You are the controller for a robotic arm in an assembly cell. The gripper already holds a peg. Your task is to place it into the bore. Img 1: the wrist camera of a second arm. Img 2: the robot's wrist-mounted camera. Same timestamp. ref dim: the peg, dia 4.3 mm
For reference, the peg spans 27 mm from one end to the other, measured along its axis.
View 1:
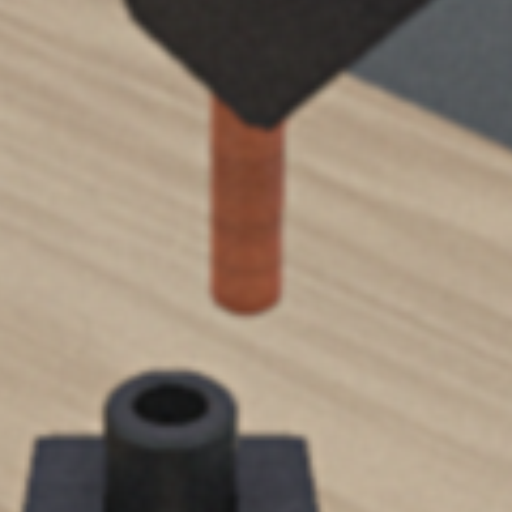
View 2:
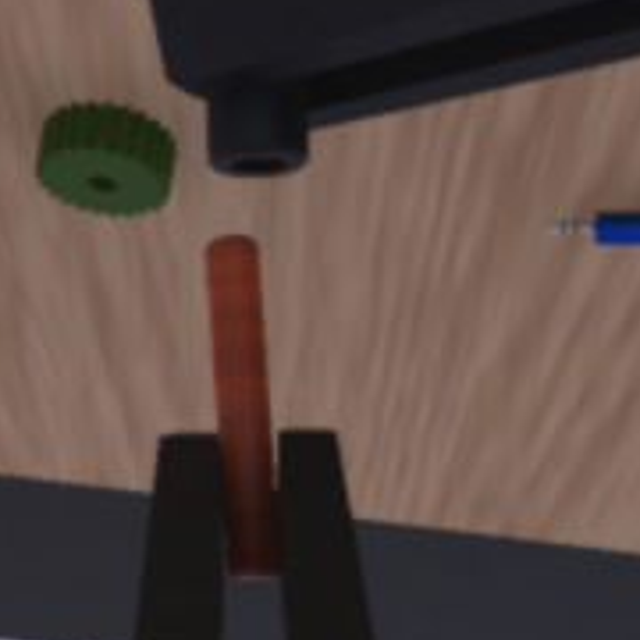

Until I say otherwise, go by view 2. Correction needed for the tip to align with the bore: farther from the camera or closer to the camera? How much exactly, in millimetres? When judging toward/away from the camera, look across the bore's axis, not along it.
farther, 4 mm

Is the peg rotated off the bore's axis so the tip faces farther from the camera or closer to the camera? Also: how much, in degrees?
0°

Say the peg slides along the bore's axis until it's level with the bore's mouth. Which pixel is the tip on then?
[228, 154]

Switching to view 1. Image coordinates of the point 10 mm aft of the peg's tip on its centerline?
[247, 157]

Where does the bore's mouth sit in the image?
[170, 403]

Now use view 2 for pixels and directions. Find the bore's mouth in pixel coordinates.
[258, 166]

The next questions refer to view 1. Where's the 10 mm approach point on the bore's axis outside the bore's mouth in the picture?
[170, 263]

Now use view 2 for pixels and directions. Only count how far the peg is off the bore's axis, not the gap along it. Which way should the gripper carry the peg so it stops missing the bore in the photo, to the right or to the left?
It should carry it to the right.

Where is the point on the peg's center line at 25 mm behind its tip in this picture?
[253, 553]

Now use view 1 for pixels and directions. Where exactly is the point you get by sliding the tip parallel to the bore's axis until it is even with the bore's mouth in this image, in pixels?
[243, 396]

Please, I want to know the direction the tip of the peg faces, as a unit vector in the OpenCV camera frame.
[0.01, 0.77, 0.64]

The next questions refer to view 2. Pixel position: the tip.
[231, 239]

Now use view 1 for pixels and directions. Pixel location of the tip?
[246, 302]

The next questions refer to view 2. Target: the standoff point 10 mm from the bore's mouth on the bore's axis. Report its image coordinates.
[262, 287]

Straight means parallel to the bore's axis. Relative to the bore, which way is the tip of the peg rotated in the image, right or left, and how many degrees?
Left, 2 degrees

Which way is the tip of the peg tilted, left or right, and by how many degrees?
Left, 2 degrees

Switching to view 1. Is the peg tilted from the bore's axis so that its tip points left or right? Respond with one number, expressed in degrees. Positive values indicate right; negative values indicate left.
1
